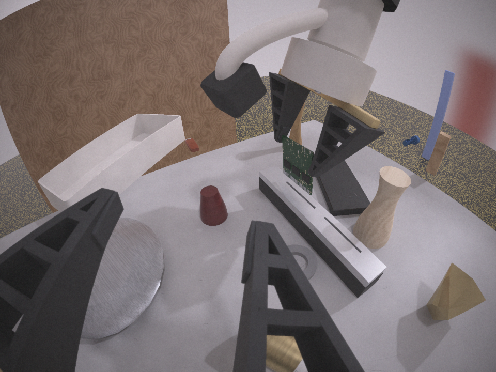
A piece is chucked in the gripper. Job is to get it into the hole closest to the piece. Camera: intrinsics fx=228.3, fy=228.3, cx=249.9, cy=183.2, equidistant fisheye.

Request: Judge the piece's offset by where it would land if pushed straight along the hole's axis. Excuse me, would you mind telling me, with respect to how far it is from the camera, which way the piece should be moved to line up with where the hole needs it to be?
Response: Nearer the camera
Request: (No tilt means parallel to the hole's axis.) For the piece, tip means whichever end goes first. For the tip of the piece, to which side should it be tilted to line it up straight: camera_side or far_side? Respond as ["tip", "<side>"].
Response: ["tip", "far_side"]
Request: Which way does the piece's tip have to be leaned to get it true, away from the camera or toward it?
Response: Away
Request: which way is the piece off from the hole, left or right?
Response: left
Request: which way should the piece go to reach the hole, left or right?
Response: right
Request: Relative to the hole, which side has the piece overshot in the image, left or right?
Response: Left
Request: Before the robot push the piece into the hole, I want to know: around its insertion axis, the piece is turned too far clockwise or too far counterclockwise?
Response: Too far clockwise
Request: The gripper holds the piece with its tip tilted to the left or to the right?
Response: The tip is tilted to the right.
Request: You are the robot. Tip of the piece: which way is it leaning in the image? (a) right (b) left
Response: a
